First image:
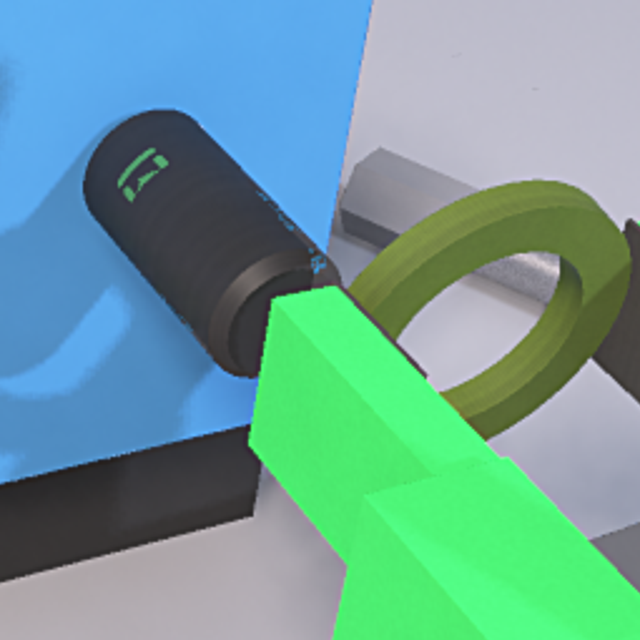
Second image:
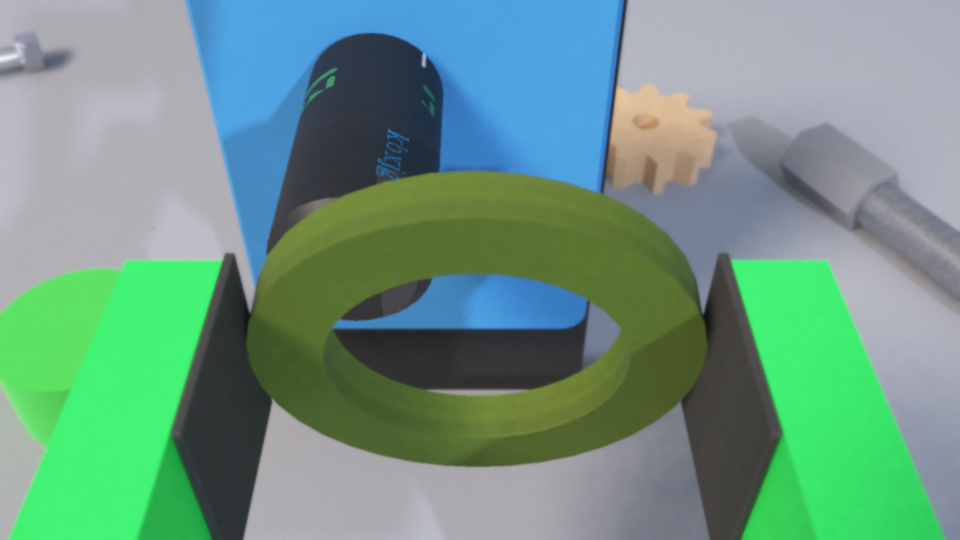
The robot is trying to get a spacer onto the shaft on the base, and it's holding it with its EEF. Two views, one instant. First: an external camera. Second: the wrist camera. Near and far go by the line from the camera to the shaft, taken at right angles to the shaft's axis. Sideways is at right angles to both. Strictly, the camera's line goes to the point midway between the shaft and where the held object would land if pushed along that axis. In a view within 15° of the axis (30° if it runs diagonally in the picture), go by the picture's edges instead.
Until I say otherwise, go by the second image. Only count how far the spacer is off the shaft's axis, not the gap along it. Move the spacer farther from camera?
Yes

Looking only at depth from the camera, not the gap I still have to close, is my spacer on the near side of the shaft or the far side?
It's on the near side.

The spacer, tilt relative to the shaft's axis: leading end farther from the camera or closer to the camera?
Closer
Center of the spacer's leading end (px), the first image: (460, 313)
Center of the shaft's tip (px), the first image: (283, 322)
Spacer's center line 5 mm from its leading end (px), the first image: (480, 338)
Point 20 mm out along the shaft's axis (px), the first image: (357, 405)
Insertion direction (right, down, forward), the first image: [-0.47, -0.57, 0.68]
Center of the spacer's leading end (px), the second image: (476, 321)
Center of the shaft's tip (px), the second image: (349, 273)
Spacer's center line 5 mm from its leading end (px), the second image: (476, 361)
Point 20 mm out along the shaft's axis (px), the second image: (330, 397)
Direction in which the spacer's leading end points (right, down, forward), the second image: [0.00, -0.79, 0.62]
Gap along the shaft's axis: 17.3 mm
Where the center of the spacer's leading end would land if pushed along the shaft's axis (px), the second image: (476, 216)
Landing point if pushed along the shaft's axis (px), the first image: (392, 246)

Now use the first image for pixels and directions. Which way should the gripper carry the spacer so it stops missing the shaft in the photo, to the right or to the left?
It should carry it to the left.
